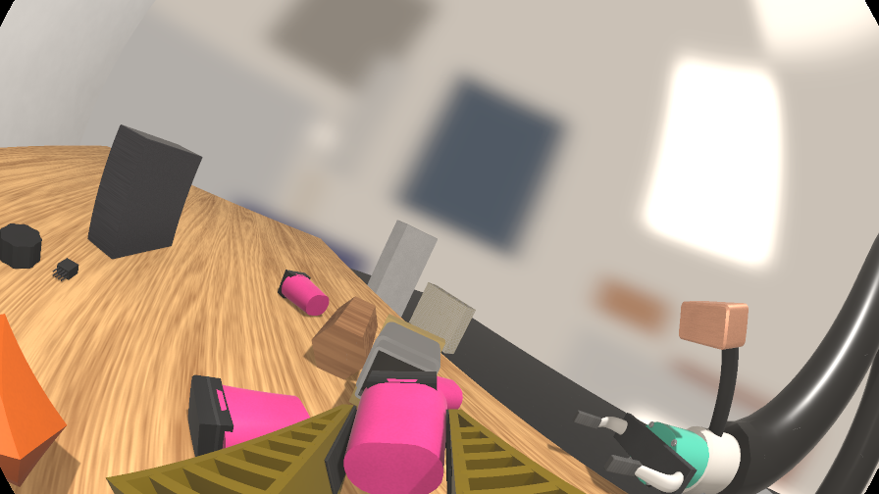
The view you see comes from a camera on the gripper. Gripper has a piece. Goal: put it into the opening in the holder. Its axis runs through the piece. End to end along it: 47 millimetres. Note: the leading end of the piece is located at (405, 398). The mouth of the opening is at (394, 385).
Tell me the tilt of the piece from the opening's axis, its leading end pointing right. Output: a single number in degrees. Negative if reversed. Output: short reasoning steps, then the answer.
Leading end at (405, 398)
30 mm back along its center line: (398, 439)
If it were straight, that would be at (395, 440)
The difference has a component of 2.3 px right
At about 3.16 px/mm, that's 2.3 / 3.16 = 0.7 mm
Its rear end leans asin(0.7 / 30) = 1° that way, so its leading end points left
Answer: -1

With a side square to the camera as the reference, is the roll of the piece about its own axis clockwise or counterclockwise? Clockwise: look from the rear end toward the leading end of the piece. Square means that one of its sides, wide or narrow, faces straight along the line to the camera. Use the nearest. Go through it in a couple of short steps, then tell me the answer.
Across its leading end, its midline runs from (375, 397) to (435, 398)
Square to the camera, that would run from (376, 392) to (434, 402)
So it's rolled about 10° counterclockwise
Answer: counterclockwise

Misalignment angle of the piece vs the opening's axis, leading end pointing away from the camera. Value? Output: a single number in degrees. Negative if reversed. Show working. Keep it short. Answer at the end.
If it were straight, the piece would be seen about 29° from end-on
It's seen about 28° from end-on
Its rear end leans 29 - 28 = 1° closer to the camera, so its leading end points farther from the camera
Answer: 1

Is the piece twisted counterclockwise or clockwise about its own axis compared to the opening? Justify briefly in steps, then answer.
Across its leading end, its midline runs from (375, 397) to (435, 398)
Matched to the opening, that would run from (378, 386) to (432, 408)
So it's rolled about 25° counterclockwise
Answer: counterclockwise

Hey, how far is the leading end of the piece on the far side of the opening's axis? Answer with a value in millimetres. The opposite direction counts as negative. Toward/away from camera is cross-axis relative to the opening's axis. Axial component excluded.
-1.9
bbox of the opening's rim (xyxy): [357, 349, 432, 417]
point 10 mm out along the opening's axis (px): (390, 395)
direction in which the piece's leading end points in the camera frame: [-0.03, 0.01, 1.00]
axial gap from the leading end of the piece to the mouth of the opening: 12.1 mm
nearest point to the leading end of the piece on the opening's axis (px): (389, 397)
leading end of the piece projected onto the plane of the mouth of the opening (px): (408, 385)
